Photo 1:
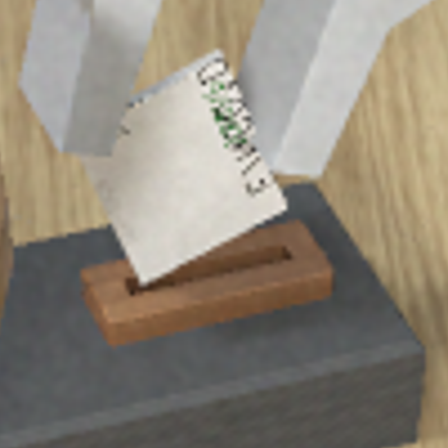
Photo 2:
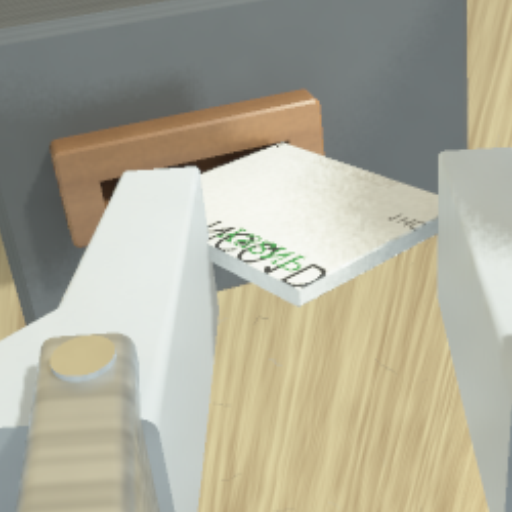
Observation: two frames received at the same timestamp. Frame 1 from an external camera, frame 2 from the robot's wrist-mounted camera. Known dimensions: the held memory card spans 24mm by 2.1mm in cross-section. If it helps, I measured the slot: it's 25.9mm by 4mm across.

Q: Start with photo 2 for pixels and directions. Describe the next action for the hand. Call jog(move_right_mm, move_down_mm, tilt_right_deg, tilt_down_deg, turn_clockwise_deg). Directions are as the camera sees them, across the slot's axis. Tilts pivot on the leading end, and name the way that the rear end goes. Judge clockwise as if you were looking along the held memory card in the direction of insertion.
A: jog(0.1, 2.0, -21, 4, -1)
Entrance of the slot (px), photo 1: [207, 269]
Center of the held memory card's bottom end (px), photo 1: [212, 243]
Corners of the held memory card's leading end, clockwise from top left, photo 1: [138, 277], [282, 200], [288, 209], [142, 286]
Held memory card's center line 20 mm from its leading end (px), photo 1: [170, 152]
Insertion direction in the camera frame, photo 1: [0.03, 0.68, 0.73]
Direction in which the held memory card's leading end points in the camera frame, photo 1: [0.36, 0.52, 0.78]
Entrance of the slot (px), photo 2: [199, 173]
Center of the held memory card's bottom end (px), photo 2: [209, 178]
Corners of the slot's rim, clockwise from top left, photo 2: [99, 181], [289, 139], [292, 166], [105, 208]
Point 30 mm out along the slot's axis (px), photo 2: [267, 281]
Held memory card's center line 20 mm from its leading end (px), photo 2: [311, 220]
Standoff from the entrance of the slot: 6.2 mm
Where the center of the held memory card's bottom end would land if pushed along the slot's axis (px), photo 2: [197, 160]
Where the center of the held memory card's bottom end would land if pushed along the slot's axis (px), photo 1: [211, 276]
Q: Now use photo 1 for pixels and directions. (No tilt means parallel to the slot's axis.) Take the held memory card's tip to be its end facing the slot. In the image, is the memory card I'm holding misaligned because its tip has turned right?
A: Yes
